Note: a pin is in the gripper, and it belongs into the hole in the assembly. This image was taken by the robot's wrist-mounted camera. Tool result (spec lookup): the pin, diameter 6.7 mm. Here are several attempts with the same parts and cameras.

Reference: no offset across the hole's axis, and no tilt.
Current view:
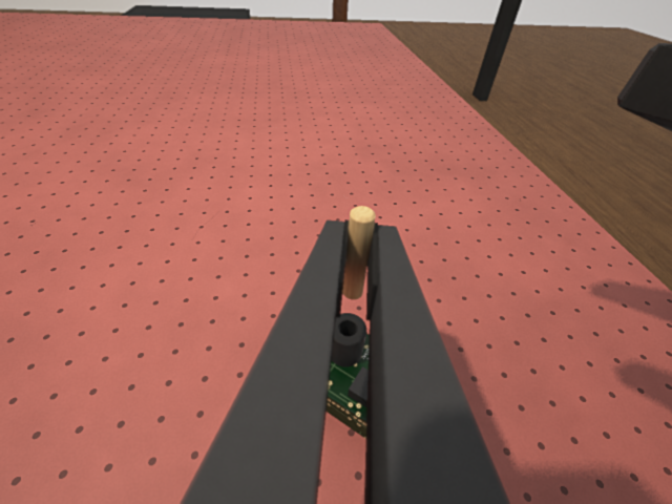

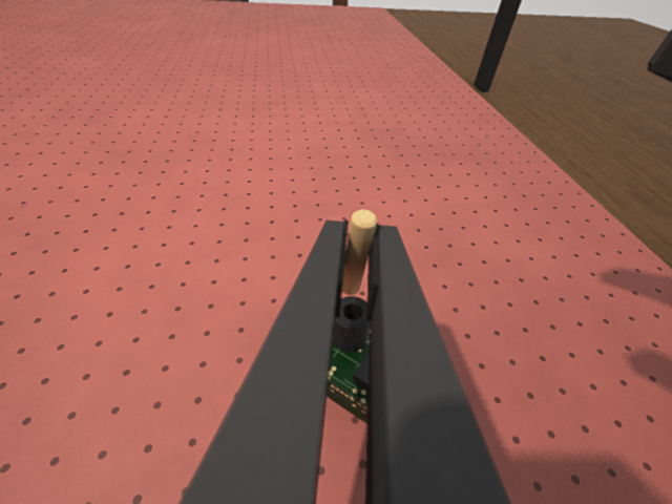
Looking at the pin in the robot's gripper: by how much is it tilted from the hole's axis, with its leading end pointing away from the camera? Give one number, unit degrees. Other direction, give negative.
5

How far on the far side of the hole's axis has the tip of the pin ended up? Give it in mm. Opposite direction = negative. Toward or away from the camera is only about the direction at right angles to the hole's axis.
1

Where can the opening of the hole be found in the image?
(352, 311)

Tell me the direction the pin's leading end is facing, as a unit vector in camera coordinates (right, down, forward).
[-0.09, 0.63, 0.77]
